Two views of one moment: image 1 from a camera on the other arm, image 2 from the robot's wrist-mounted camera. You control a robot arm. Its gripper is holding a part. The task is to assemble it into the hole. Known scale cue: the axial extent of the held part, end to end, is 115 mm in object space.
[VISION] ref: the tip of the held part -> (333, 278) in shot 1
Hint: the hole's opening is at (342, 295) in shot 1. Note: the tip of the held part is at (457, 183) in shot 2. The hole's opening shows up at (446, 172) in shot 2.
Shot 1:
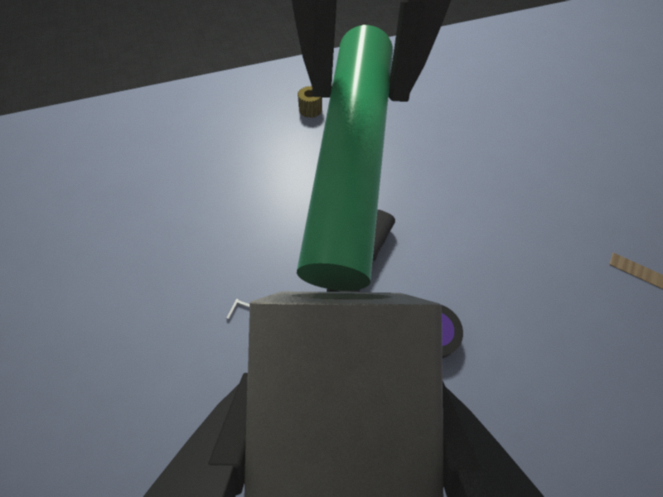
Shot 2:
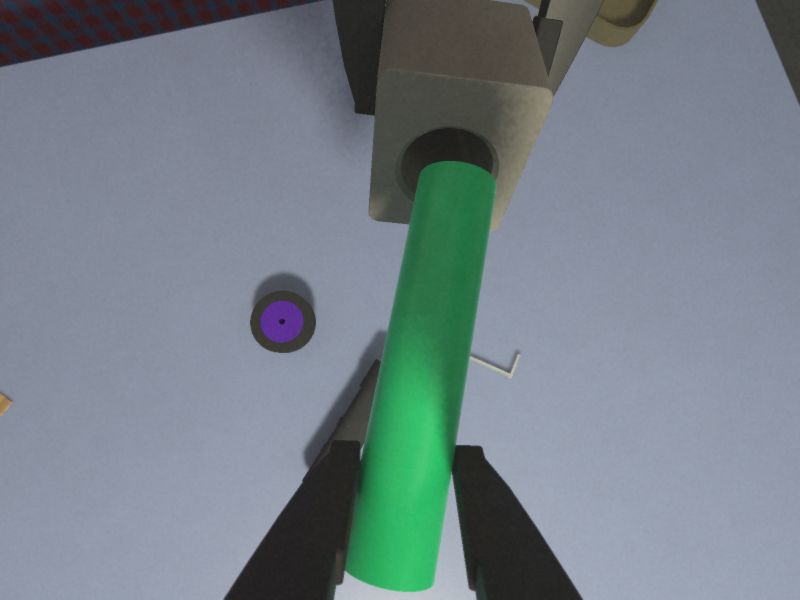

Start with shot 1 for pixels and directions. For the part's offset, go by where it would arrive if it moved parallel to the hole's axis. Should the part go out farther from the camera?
Yes

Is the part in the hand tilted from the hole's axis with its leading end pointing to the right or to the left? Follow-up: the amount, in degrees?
6.8° left

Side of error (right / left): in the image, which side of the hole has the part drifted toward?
Left

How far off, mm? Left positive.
3 mm

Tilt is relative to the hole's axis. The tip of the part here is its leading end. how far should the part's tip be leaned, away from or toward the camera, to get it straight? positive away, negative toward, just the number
+20.8°
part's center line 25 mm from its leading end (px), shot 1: (342, 214)
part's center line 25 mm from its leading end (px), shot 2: (444, 254)
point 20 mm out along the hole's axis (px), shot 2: (448, 215)
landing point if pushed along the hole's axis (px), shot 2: (456, 170)
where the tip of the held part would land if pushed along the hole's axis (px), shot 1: (333, 295)

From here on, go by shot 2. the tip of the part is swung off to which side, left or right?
right

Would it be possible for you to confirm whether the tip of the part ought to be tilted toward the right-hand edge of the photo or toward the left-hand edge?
It ought to be tilted toward the left-hand edge.
